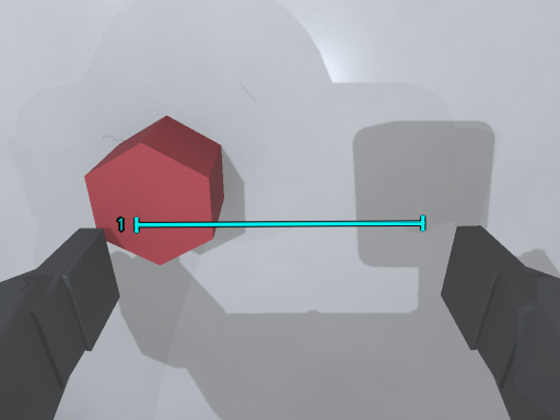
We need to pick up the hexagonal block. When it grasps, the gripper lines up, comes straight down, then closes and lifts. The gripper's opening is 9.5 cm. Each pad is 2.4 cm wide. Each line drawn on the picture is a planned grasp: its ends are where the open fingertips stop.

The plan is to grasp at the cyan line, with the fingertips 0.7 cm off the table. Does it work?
No
